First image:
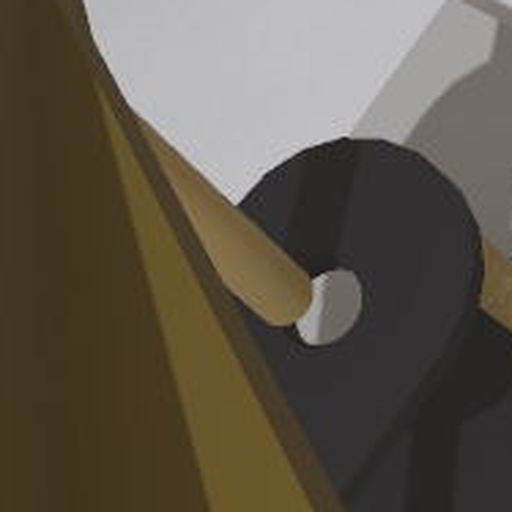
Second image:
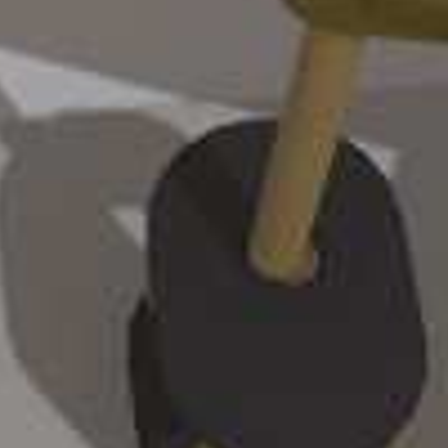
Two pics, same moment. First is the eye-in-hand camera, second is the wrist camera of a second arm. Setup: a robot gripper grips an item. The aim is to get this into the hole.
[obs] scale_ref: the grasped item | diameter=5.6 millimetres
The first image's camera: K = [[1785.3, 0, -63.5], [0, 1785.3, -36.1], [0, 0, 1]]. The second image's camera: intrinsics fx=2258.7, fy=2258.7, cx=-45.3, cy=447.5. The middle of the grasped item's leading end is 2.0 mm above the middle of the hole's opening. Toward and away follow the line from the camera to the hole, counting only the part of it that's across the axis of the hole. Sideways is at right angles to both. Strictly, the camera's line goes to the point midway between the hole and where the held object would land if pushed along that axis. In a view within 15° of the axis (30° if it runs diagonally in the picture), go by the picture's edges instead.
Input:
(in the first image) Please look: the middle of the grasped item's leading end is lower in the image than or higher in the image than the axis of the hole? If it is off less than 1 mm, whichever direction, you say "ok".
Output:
Lower

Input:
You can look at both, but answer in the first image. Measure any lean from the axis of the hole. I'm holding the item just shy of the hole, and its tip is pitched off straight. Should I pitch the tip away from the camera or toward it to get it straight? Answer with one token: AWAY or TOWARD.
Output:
TOWARD

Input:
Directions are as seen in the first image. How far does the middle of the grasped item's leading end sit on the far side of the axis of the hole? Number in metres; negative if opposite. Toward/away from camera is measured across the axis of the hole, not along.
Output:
+0.0017

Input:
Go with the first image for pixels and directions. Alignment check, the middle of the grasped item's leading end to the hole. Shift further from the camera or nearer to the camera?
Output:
Nearer

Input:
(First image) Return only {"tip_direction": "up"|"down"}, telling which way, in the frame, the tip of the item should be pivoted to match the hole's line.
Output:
{"tip_direction": "up"}

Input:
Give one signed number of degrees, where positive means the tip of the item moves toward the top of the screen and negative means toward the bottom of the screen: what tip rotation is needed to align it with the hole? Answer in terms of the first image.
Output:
5.1
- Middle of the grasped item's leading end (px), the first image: [287, 298]
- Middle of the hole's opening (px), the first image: [320, 301]
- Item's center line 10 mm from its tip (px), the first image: [234, 250]
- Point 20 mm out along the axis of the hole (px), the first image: [195, 214]
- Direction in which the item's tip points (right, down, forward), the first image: [0.57, 0.53, 0.63]
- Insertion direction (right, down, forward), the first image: [0.64, 0.47, 0.60]
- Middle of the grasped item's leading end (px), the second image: [274, 256]
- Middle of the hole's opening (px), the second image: [285, 250]
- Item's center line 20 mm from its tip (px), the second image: [304, 146]
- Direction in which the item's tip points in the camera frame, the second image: [-0.02, 0.45, 0.89]
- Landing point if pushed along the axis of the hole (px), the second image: [272, 264]
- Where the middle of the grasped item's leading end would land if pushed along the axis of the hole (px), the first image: [298, 306]
